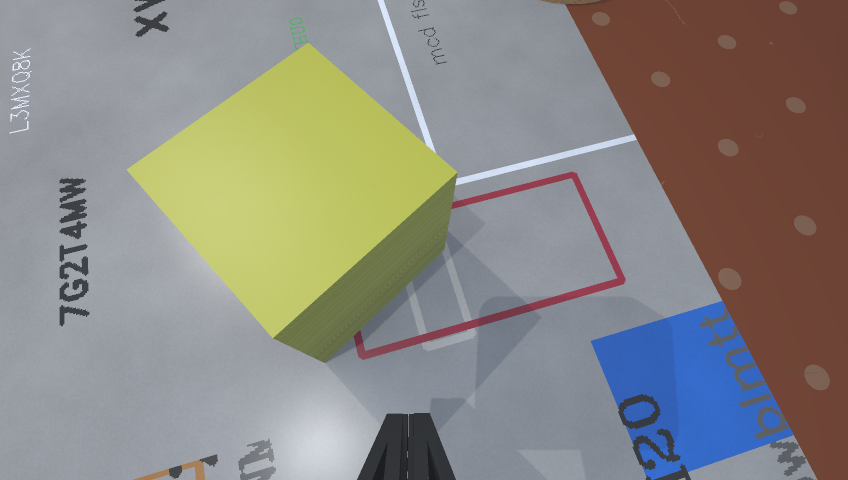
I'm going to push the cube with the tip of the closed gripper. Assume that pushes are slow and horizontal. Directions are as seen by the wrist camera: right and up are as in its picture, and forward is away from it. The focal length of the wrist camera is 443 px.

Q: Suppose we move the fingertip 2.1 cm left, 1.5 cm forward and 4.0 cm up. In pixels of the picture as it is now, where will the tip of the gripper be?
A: (332, 256)

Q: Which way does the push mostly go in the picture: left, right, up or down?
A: up

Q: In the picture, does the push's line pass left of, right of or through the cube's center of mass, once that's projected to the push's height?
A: Through it

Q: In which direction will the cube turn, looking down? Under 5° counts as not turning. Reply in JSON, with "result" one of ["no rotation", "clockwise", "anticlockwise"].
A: {"result": "no rotation"}

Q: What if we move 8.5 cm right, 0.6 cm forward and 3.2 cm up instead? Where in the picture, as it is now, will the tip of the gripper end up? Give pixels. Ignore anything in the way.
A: (742, 289)

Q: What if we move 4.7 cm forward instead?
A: (413, 367)
